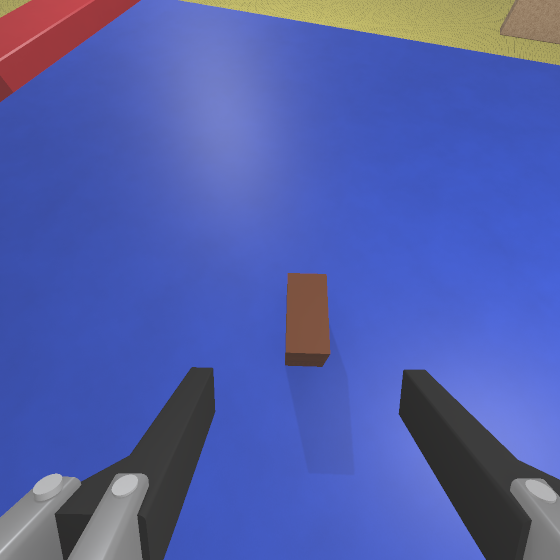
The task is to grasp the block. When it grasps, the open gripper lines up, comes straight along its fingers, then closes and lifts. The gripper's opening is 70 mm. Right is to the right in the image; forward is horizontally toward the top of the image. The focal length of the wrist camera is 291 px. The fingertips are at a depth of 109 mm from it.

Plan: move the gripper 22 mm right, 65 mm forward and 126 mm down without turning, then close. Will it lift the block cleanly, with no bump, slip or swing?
Yes.
